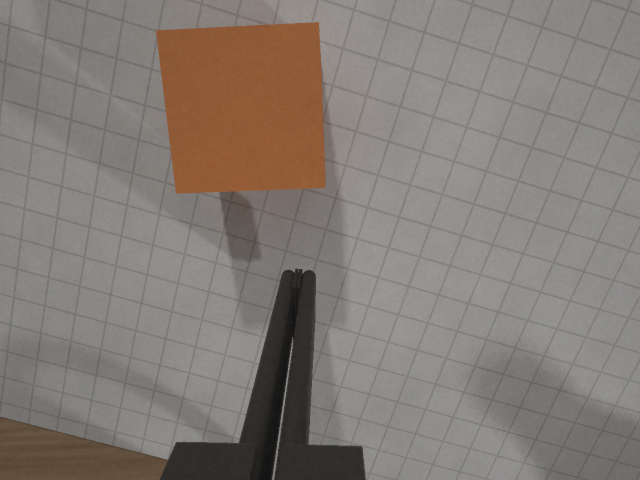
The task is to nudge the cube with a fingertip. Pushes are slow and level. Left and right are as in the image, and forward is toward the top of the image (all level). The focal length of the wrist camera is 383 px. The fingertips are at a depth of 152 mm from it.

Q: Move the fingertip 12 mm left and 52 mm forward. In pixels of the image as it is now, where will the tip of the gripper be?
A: (266, 160)

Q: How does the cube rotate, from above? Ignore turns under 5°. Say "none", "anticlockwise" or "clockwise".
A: none

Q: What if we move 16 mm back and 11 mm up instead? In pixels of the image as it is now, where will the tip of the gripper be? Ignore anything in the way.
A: (297, 344)
